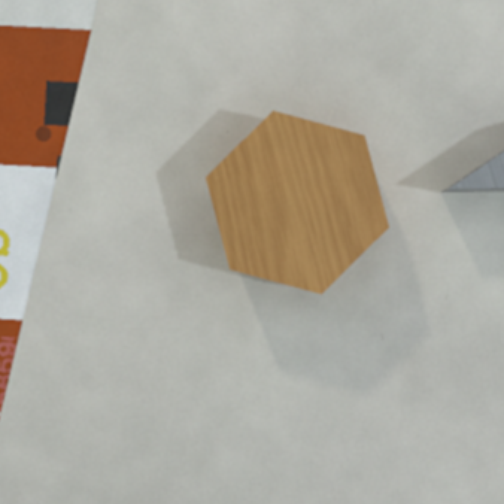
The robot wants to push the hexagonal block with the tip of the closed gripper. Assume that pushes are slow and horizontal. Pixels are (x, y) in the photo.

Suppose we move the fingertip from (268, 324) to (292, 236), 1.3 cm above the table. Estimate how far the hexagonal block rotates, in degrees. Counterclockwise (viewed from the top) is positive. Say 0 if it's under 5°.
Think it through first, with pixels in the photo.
In the photo, it goes mostly up.
The center of mass is at (298, 204).
The push's line passes through the center of mass.
Pushing up, through the center of mass, slides it with almost no turn.
Answer: 0
